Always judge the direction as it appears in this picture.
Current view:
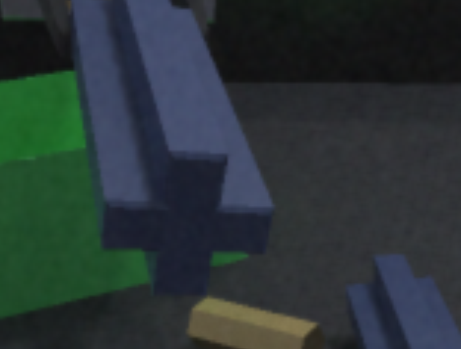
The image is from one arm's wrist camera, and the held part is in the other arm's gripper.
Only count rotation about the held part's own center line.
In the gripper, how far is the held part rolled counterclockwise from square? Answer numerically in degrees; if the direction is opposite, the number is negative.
-6

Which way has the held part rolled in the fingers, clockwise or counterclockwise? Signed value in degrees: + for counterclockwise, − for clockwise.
-6
